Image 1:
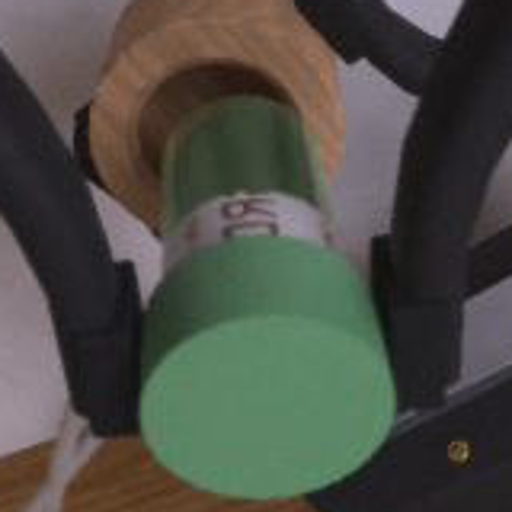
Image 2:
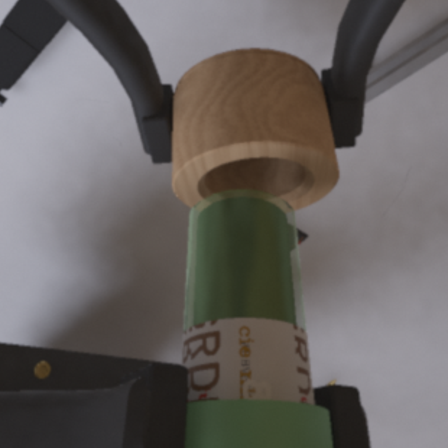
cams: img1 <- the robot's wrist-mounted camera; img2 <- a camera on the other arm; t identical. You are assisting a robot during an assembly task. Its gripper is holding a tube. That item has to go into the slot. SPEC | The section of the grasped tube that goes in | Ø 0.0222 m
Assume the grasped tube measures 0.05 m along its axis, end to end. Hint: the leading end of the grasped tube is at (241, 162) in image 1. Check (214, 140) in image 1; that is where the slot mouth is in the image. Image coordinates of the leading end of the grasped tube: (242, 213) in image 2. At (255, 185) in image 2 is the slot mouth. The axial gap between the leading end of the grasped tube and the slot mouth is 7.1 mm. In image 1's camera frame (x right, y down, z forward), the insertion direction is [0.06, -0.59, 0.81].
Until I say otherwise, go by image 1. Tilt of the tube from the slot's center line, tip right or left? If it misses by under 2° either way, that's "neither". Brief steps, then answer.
Tip at (241, 162)
30 mm back along its center line: (255, 295)
If it were straight, that would be at (234, 288)
The difference has a component of 21.1 px right
At about 8.45 px/mm, that's 21.1 / 8.45 = 2.5 mm
Its tail end leans asin(2.5 / 30) = 5° that way, so its tip points left
Final answer: left

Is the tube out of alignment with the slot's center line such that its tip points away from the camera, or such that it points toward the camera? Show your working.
Tip at (241, 162)
30 mm back along its center line: (255, 295)
If it were straight, that would be at (234, 288)
The difference has a component of 6.3 px away from the camera
At about 6.8 px/mm, that's 6.3 / 6.8 = 0.9 mm
Its tail end leans asin(0.9 / 30) = 2° that way, so its tip points toward the camera
Final answer: toward
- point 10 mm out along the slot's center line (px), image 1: (211, 175)
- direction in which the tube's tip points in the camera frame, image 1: [-0.02, -0.62, 0.79]
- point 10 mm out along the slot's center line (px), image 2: (259, 228)
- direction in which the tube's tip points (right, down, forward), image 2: [0.01, -0.76, 0.64]
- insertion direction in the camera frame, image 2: [-0.04, -0.81, 0.59]
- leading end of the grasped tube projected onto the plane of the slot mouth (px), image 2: (239, 182)
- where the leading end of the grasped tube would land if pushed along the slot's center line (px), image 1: (242, 138)
